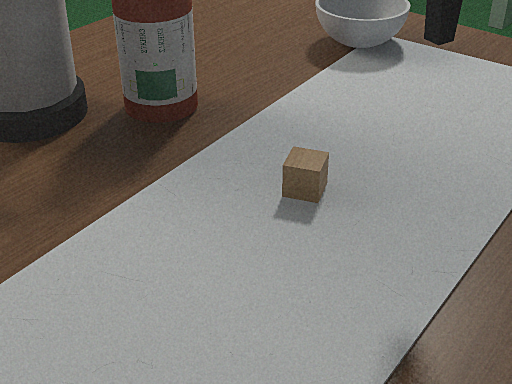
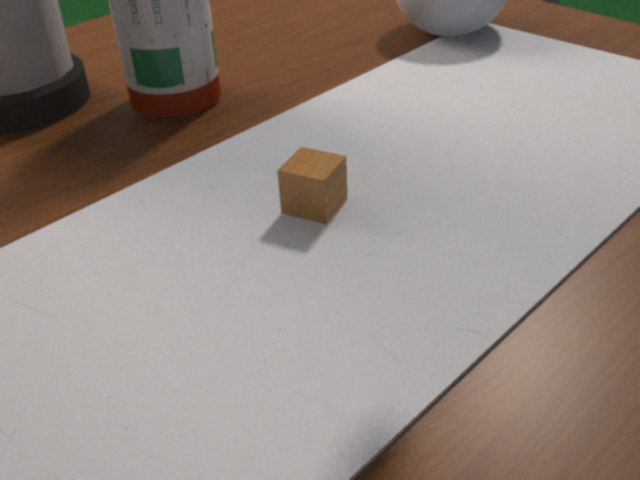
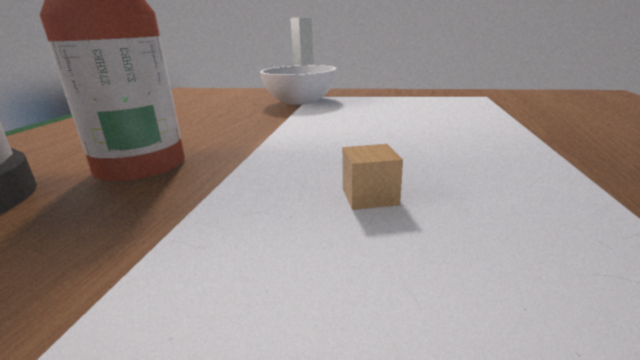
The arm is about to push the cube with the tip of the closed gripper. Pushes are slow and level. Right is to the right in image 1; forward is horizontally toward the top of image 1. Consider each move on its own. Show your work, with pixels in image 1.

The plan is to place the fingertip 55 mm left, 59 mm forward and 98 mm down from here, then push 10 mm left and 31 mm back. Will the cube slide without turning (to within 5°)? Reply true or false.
Center of mass: (305, 174)
Path: (321, 139) to (309, 163)
The line of the push goes through the center of mass.
That leaves almost no lever to turn it.
Answer: true

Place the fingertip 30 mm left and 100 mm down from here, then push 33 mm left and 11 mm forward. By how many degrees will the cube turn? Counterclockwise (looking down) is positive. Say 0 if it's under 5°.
Center of mass: (305, 174)
Path: (369, 189) to (314, 180)
Looking along the push, its line passes 6 mm left of the center of mass.
Pushing on the left turns it clockwise.
Answer: -29

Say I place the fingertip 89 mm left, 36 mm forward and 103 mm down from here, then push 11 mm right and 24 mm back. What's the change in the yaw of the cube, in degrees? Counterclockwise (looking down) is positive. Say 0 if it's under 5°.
Center of mass: (305, 174)
Path: (272, 163) to (290, 183)
Looking along the push, its line passes 12 mm right of the center of mass.
Pushing on the right turns it counterclockwise.
Answer: 28

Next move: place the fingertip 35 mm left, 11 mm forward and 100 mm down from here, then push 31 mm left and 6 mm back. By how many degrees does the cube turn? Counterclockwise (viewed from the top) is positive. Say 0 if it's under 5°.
Center of mass: (305, 174)
Path: (357, 180) to (310, 186)
Looking along the push, its line passes 15 mm left of the center of mass.
Pushing on the left turns it clockwise.
Answer: -38

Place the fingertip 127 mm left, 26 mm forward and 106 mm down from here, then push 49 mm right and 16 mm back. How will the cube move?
Center of mass: (305, 174)
Path: (216, 175) to (291, 188)
Looking along the push, its line passes 12 mm right of the center of mass.
Pushing on the right turns it counterclockwise.
Answer: It slides, and turns counterclockwise by about 35° (seen from above).

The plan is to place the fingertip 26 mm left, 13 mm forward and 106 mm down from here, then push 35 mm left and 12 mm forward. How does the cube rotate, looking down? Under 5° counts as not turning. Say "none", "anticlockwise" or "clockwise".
Center of mass: (305, 174)
Path: (370, 186) to (315, 176)
Looking along the push, its line passes 7 mm right of the center of mass.
Pushing on the right turns it counterclockwise.
Answer: anticlockwise

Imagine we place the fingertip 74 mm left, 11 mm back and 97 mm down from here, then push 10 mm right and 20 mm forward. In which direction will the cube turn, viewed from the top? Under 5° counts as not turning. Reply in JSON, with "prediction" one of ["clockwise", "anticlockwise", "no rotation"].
Center of mass: (305, 174)
Path: (299, 196) to (313, 178)
Looking along the push, its line passes 8 mm right of the center of mass.
Pushing on the right turns it counterclockwise.
Answer: {"prediction": "anticlockwise"}

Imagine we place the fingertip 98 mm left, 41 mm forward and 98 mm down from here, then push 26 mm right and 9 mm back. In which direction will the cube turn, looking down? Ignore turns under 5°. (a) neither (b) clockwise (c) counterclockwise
Center of mass: (305, 174)
Path: (260, 152) to (298, 159)
Looking along the push, its line passes 11 mm left of the center of mass.
Pushing on the left turns it clockwise.
Answer: b
